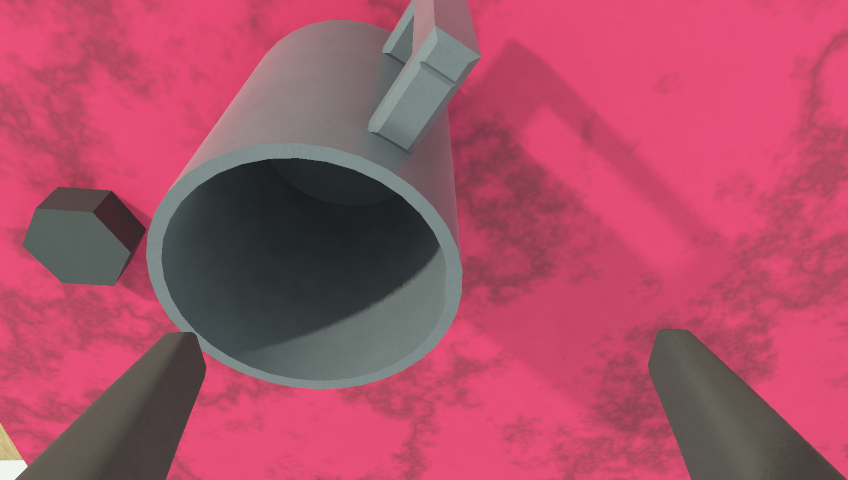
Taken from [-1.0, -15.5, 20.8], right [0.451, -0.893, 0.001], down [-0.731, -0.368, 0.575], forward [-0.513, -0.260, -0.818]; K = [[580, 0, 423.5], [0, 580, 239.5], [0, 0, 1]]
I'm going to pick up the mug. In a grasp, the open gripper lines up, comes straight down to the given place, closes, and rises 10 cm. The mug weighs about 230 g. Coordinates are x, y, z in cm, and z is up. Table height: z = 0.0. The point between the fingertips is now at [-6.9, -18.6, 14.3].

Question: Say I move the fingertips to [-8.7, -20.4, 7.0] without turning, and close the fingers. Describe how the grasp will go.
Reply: It's held firmly, and lifts cleanly.

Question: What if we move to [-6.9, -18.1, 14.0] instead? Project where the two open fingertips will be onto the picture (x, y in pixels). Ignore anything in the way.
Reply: [180, 327] and [623, 324]

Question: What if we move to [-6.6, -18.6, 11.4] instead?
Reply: [251, 233] and [616, 231]

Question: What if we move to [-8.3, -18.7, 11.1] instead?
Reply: [237, 284] and [567, 282]

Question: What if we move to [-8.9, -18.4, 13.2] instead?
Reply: [186, 372] and [557, 370]
